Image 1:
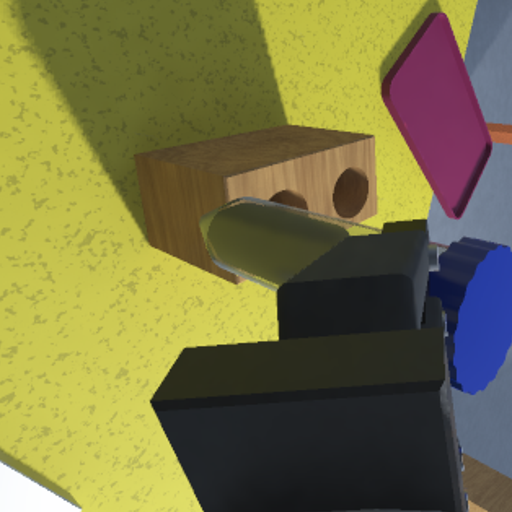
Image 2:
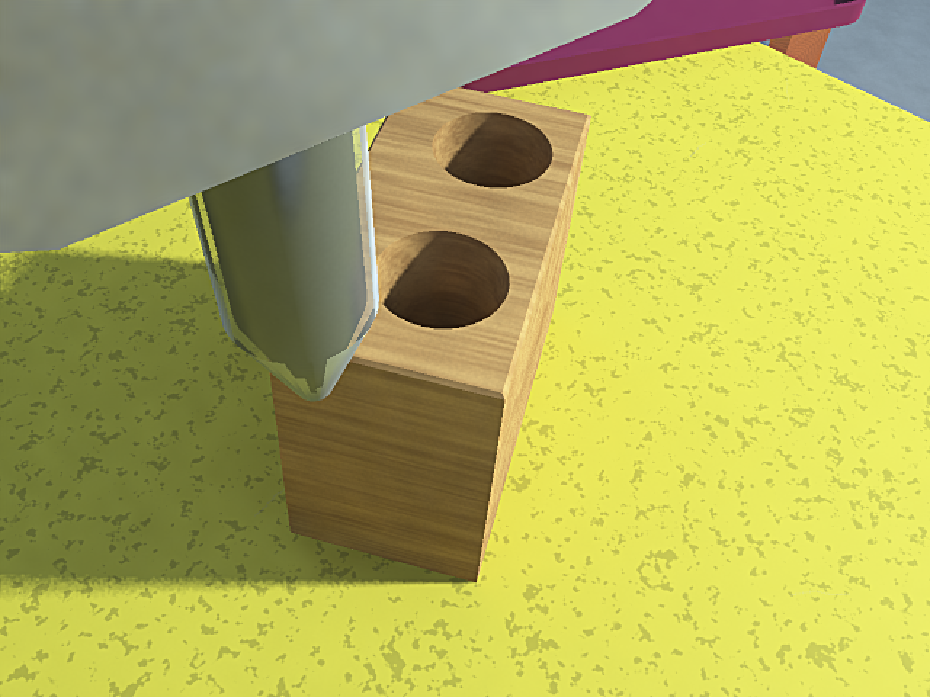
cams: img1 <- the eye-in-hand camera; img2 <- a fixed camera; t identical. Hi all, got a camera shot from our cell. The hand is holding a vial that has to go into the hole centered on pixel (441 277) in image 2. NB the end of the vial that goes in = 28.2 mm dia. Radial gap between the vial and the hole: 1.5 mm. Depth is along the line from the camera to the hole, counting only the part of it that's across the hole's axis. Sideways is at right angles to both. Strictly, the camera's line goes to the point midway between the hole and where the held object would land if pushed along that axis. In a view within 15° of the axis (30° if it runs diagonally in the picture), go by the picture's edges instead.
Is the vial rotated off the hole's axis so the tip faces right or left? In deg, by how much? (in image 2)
right, 3 degrees
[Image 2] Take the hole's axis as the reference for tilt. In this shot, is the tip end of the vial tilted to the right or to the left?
It's tilted to the right.
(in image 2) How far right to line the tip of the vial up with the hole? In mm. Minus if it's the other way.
26.6
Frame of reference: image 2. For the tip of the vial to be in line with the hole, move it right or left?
right
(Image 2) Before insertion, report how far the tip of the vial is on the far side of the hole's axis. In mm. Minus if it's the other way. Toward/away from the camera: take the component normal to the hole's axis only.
-34.6
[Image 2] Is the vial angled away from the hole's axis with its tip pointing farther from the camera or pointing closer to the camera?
farther
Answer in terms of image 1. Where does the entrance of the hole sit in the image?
(284,220)
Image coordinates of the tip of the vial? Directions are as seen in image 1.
(207,221)
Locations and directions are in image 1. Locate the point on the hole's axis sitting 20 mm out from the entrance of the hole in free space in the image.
(312,228)
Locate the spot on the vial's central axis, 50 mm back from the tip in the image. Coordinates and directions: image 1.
(283,247)
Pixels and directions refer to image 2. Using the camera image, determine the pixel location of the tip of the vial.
(314,387)
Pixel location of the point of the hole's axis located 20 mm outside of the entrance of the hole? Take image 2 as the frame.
(445,210)
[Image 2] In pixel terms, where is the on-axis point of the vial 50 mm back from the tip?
(282,199)
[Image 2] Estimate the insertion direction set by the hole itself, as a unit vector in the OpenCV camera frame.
[-0.07, 0.65, 0.75]
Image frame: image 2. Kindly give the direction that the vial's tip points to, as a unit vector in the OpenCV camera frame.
[-0.02, 0.63, 0.78]
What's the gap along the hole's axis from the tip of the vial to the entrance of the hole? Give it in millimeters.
3.7 mm
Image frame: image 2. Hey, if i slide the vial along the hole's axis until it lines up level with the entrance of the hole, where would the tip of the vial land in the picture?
(315,398)
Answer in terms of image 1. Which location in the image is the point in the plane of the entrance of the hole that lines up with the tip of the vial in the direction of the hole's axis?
(202,219)
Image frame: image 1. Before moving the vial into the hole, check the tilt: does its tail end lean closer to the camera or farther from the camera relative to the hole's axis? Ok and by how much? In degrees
closer, 3 degrees
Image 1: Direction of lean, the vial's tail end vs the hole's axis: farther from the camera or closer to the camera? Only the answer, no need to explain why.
closer
